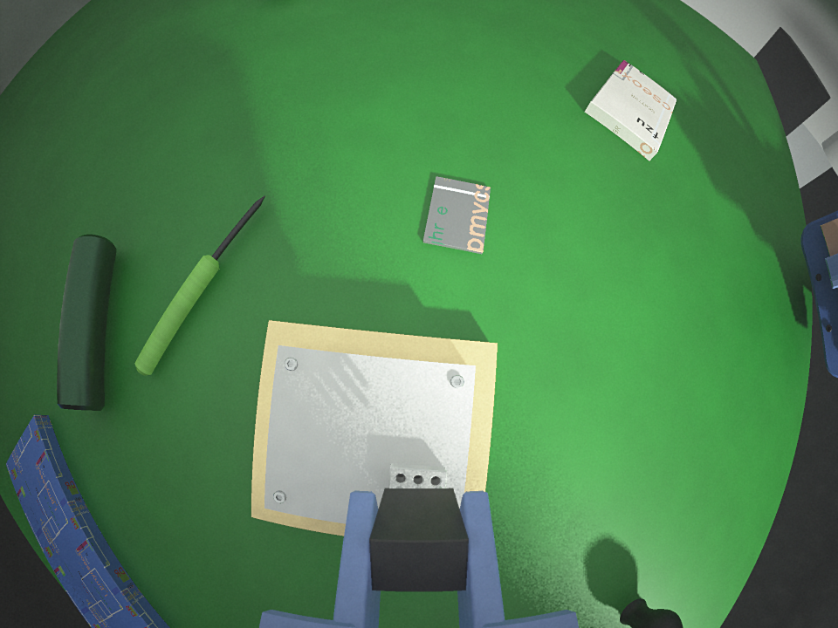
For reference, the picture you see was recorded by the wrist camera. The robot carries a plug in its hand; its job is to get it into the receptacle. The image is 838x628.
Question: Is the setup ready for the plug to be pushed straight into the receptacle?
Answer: No. Swing the plug's tail end 3.0° right and 3.1° closer to the camera, pivoting on its tip. Roll it 5.2° clockwise, as seen from its tail end. Then push it straight in.
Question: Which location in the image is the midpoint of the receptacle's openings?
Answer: [417, 488]
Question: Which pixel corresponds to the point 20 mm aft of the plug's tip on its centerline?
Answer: [419, 530]
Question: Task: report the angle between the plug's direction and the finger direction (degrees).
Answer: 39.4
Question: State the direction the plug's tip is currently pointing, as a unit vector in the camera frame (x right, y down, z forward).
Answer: [0.00, 0.17, 0.99]
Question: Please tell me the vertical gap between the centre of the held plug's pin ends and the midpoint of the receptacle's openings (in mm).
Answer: 10.4
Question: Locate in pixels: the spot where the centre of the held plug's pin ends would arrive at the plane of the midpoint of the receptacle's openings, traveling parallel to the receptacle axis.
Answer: [417, 488]
